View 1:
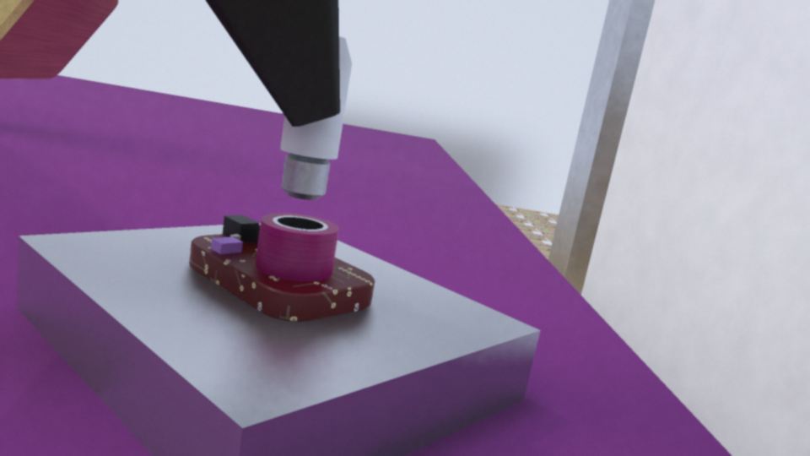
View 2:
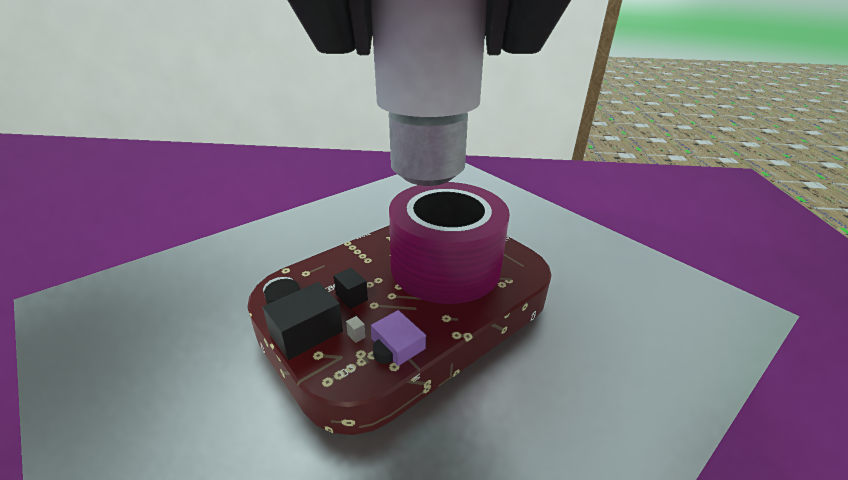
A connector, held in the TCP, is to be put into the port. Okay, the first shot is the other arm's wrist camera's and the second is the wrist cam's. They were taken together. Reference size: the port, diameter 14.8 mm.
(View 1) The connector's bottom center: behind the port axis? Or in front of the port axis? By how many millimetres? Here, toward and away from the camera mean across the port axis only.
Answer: 5 mm behind
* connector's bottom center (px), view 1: (302, 196)
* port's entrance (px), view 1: (300, 223)
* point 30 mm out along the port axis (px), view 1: (313, 129)
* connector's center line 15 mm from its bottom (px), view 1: (309, 150)
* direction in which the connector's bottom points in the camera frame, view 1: [-0.18, 0.96, 0.21]
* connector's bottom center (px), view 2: (428, 174)
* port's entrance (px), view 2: (449, 208)
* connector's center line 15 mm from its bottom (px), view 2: (428, 95)
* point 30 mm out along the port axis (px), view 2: (458, 50)
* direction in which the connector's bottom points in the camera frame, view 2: [0.00, 0.83, 0.55]
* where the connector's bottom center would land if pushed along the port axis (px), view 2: (427, 209)
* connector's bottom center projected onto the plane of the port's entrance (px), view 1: (299, 219)
